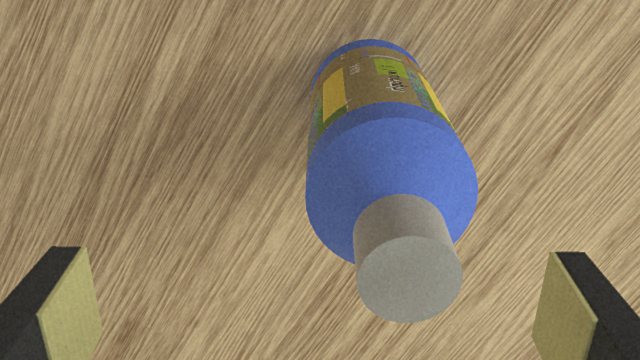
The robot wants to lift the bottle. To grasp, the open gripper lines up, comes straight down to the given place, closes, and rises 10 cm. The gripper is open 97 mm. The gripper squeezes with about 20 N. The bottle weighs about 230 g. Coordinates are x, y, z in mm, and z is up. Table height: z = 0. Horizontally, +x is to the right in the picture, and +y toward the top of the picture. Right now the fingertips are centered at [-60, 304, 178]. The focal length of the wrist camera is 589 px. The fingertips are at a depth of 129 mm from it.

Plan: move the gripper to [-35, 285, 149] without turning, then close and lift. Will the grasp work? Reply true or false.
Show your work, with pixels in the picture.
Open fingertips: [231, 283] and [583, 287]
Their height above the table: 149 mm
Way in: clear.
The fingers overlap it by 5 mm from their tips.
Width at the pads: 27 mm
Once gripped, the pads press on it head-on.
Weight: about 230 g
Center of mass: [379, 147], 4 mm horizontally from the middle of where it's gripped
The pads can hold that.
Answer: true

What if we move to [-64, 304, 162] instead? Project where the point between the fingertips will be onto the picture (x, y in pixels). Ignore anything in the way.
[299, 253]

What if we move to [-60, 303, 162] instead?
[318, 253]

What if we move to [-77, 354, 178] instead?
[219, 64]

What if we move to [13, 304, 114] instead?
[550, 169]
